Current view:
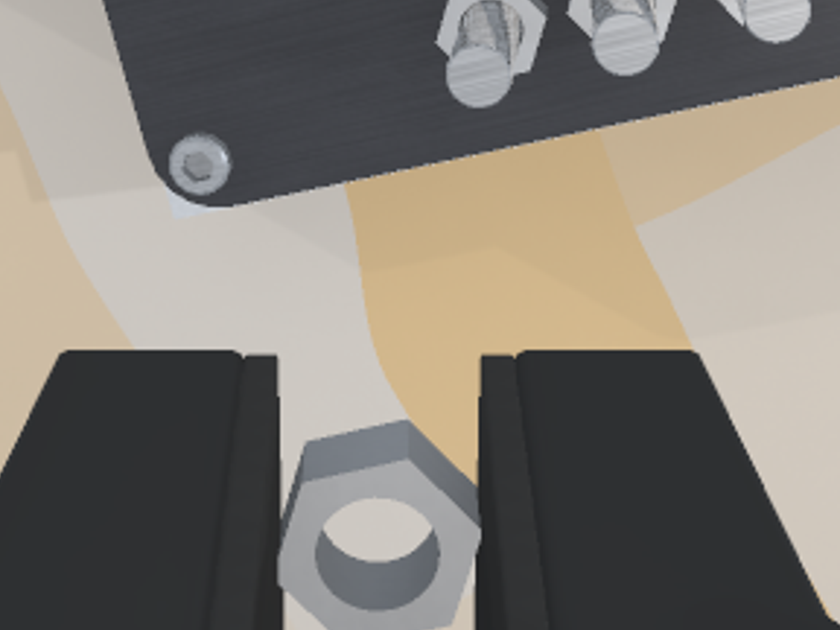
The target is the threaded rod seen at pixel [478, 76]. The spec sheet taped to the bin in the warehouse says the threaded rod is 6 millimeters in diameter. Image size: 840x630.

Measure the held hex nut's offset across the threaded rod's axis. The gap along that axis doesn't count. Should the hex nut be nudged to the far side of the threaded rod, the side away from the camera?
No

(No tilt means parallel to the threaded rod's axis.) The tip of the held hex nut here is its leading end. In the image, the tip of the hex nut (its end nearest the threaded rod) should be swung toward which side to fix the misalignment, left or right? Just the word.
right
